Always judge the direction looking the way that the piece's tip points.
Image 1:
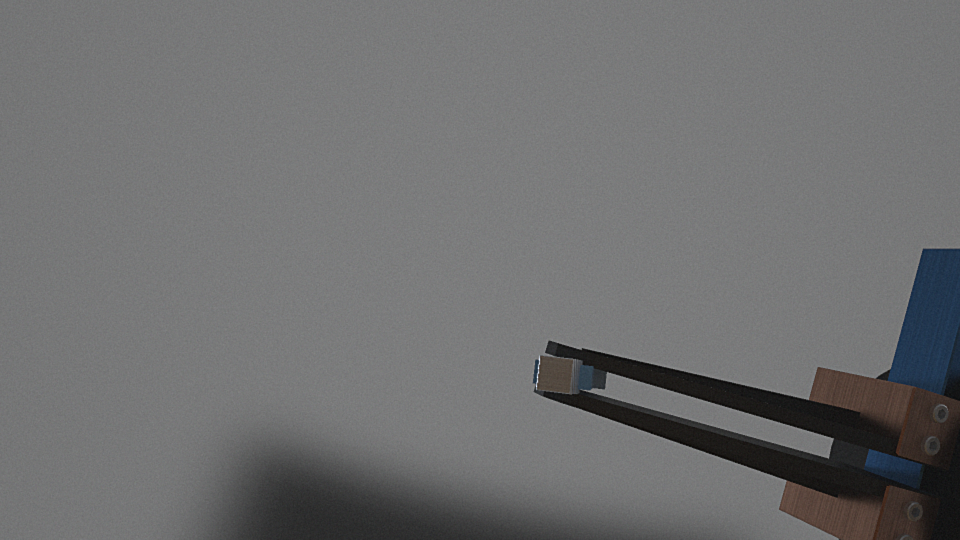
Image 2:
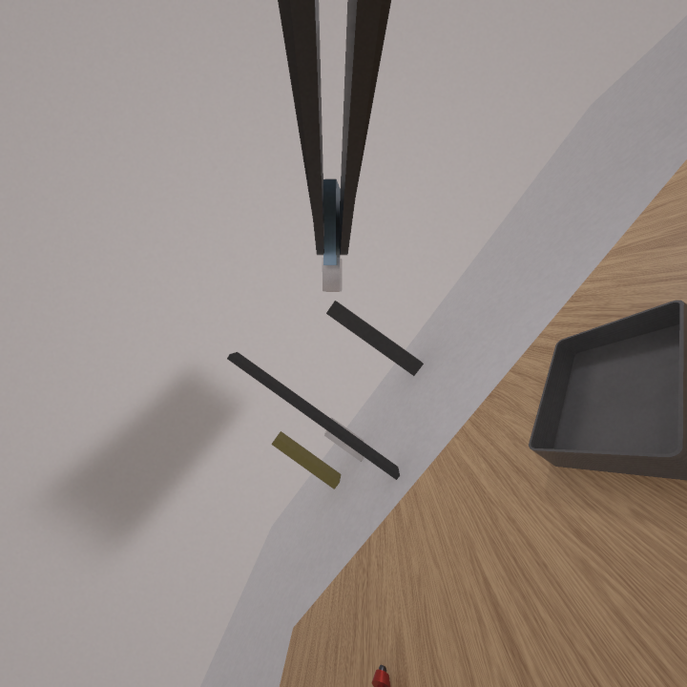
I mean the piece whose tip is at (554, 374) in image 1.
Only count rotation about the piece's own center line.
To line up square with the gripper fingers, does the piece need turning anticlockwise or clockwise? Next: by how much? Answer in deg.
10 degrees anticlockwise
